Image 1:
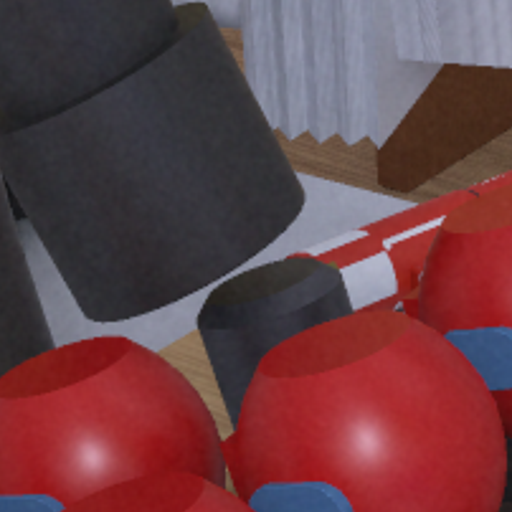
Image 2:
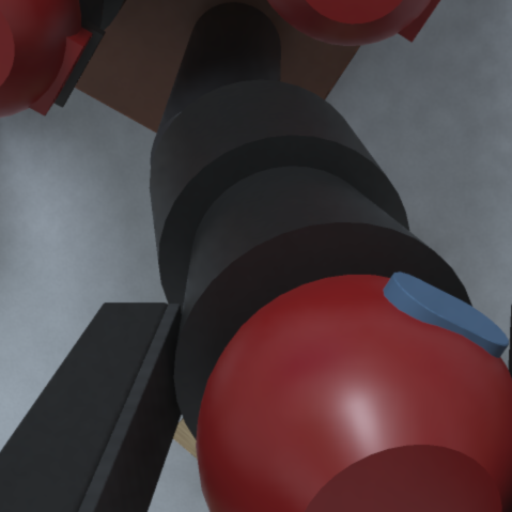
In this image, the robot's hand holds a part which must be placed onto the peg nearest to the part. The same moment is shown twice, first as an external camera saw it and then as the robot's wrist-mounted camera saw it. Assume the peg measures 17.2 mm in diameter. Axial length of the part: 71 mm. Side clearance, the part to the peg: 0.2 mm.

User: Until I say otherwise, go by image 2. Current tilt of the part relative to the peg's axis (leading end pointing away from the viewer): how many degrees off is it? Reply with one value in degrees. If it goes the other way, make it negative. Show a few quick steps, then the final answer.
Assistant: Leading end at [259, 183]
50 mm back along its center line: [338, 381]
If it were straight, that would be at [245, 405]
The difference has a component of 28.7 px toward the viewer
At about 9.6 px/mm, that's 28.7 / 9.6 = 3.0 mm
Its tail end leans asin(3.0 / 50) = 3° that way, so its leading end points away from the viewer
Final answer: +3

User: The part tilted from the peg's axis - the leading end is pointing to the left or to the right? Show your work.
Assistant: Leading end at [259, 183]
50 mm back along its center line: [338, 381]
If it were straight, that would be at [245, 405]
The difference has a component of 89.5 px to the right
At about 11.48 px/mm, that's 89.5 / 11.48 = 7.8 mm
Its tail end leans asin(7.8 / 50) = 9° that way, so its leading end points to the left
Final answer: left

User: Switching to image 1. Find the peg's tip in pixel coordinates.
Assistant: [262, 280]

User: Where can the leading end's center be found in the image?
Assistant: [194, 255]

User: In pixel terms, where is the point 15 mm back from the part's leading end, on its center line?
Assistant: [129, 136]

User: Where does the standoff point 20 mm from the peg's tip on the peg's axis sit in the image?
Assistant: [205, 110]

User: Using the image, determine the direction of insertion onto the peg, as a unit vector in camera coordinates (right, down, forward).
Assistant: [0.30, 0.85, 0.42]

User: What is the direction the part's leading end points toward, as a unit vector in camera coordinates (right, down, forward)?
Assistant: [0.45, 0.78, 0.42]

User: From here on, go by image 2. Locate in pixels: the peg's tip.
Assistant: [213, 170]

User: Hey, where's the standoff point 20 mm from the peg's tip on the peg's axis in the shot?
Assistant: [202, 234]

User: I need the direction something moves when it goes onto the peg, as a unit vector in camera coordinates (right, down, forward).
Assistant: [-0.12, -0.44, 0.89]

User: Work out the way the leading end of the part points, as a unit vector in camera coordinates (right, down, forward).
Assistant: [-0.28, -0.40, 0.87]

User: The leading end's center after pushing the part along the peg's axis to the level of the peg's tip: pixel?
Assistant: [260, 169]

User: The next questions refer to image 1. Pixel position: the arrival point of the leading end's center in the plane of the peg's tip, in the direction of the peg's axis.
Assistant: [209, 297]
